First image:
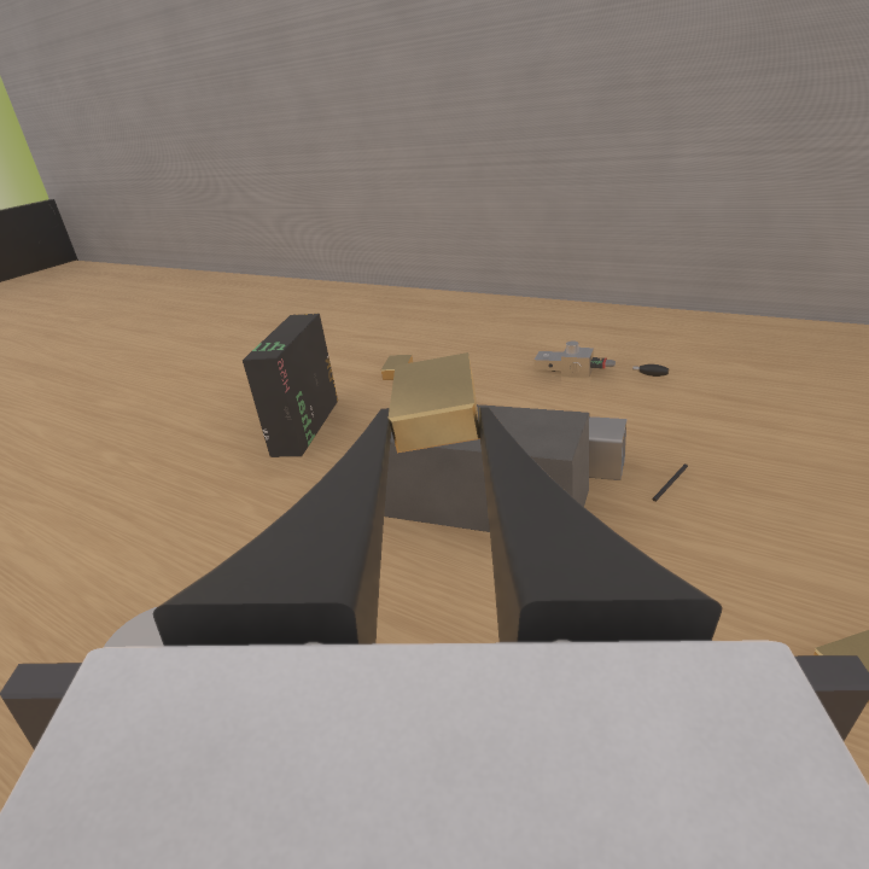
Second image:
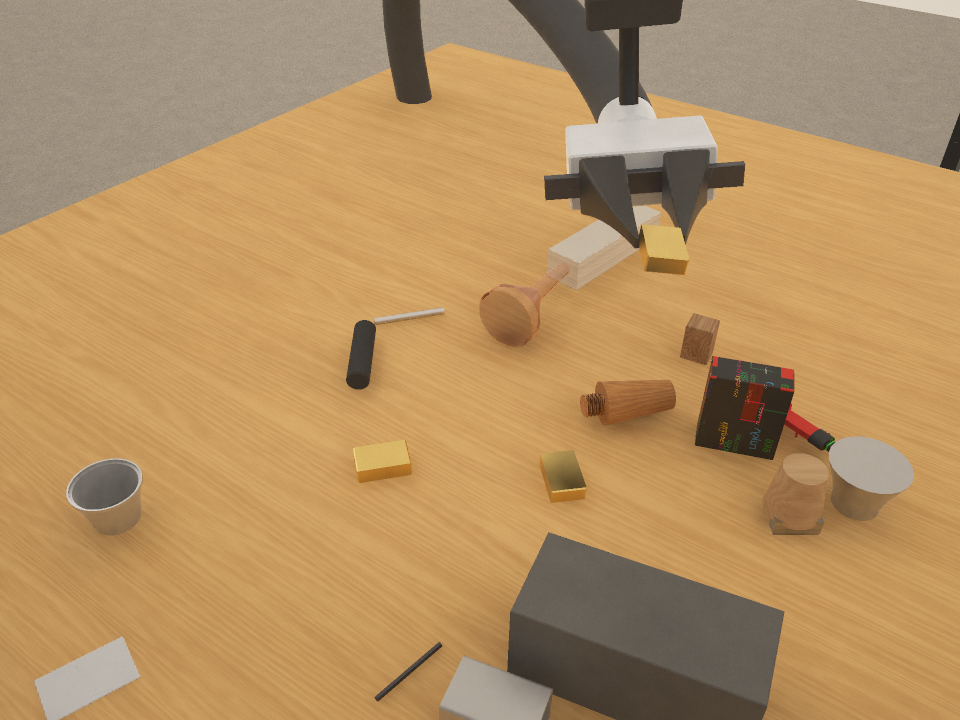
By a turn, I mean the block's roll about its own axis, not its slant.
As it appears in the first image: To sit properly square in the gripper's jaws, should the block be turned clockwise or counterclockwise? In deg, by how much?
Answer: Clockwise, 11°
